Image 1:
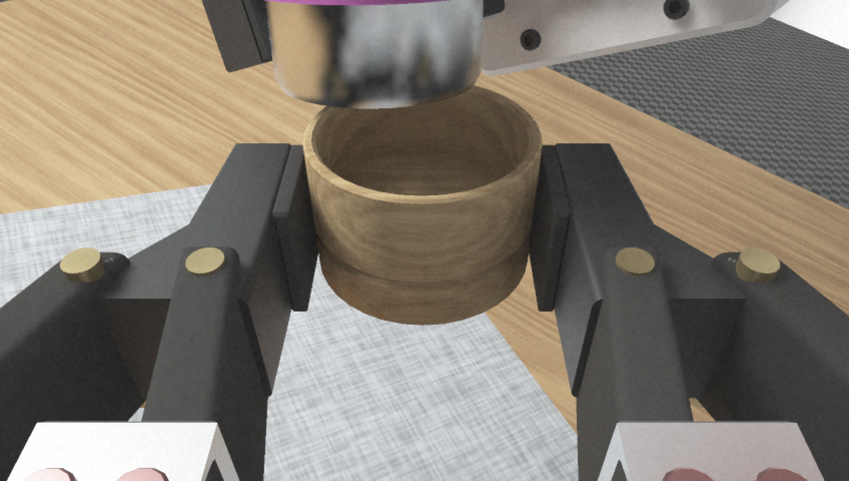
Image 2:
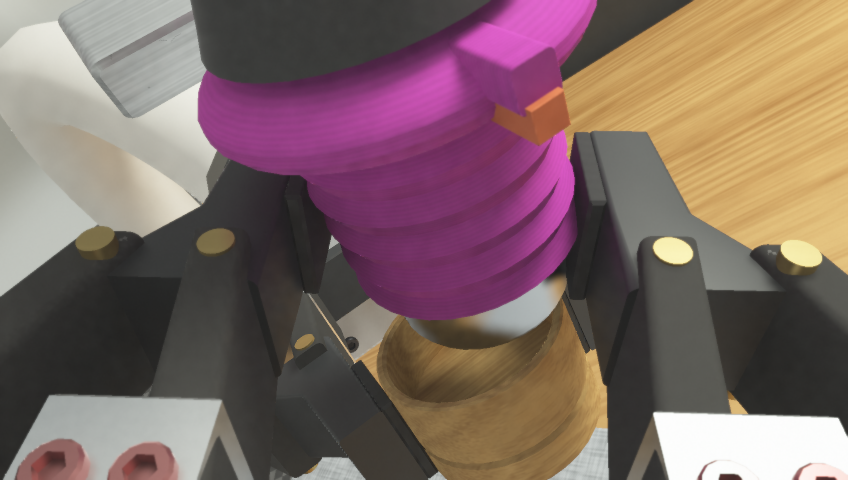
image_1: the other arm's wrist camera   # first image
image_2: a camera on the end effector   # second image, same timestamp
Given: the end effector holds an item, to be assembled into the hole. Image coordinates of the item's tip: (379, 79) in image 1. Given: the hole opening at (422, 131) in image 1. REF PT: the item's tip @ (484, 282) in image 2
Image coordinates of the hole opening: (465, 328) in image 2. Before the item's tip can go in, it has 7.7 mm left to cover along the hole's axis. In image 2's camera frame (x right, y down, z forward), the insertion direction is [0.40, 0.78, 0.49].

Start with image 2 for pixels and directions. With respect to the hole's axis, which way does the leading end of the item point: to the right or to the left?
left
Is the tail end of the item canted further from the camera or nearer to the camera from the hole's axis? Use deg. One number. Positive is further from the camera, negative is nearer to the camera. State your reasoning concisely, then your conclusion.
If it were straight, the item would be seen about 55° from end-on
It's seen about 45° from end-on
Its tail end leans 55 - 45 = 10° nearer to the camera, so its leading end points further from the camera
Answer: -10
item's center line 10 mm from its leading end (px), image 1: (376, 10)
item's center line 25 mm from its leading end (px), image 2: (442, 175)
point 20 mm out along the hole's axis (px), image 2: (420, 245)
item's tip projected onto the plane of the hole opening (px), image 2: (499, 313)
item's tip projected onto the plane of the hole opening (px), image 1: (381, 123)
